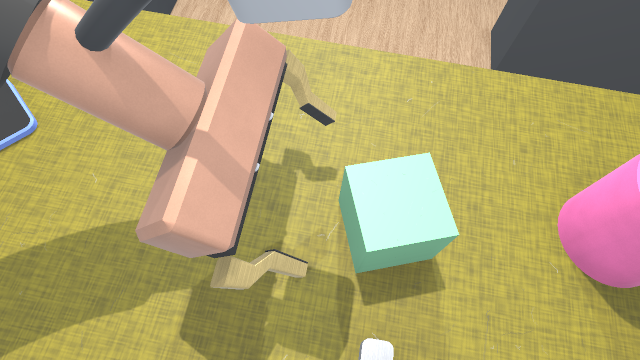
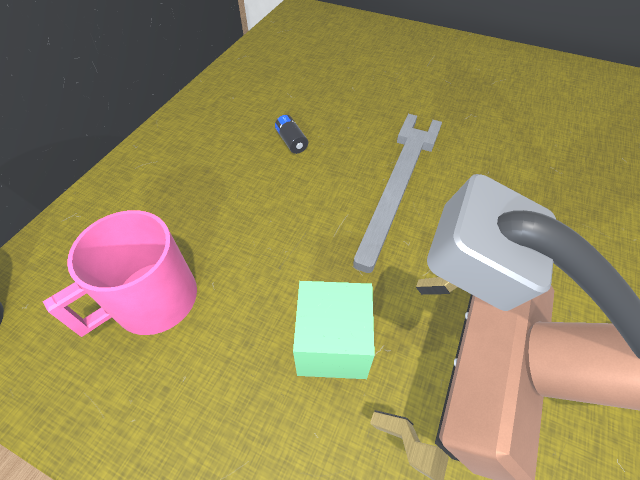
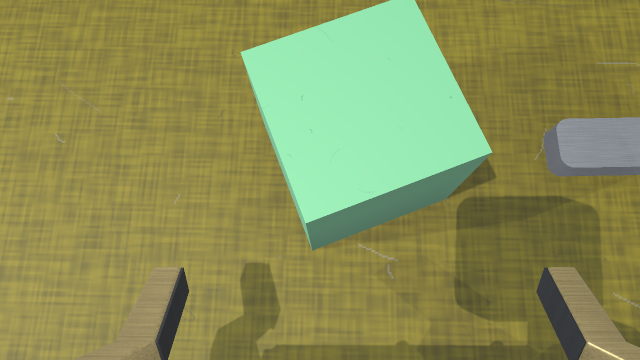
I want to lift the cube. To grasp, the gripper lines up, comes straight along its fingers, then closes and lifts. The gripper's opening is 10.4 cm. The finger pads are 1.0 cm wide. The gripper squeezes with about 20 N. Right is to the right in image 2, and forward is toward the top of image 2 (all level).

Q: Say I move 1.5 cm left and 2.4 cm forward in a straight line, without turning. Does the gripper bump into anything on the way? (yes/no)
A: no
